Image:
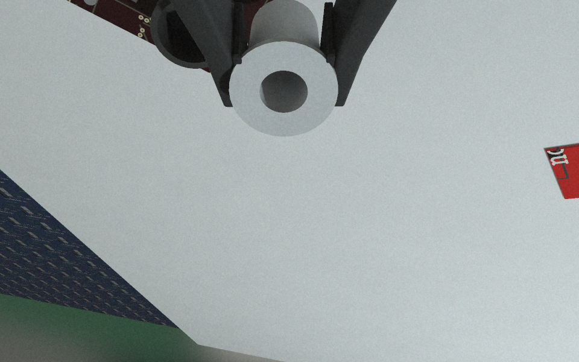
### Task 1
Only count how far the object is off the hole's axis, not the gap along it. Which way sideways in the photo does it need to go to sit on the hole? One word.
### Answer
left

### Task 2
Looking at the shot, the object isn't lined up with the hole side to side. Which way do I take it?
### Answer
Left

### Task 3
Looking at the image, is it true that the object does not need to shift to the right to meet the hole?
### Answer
Yes

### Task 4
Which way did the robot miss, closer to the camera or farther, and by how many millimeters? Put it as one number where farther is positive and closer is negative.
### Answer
-6.3 mm

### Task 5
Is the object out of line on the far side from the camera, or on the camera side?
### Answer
On the camera side, 6.3 mm.

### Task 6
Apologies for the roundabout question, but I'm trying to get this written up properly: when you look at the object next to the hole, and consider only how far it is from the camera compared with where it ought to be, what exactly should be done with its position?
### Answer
Move it farther from the camera
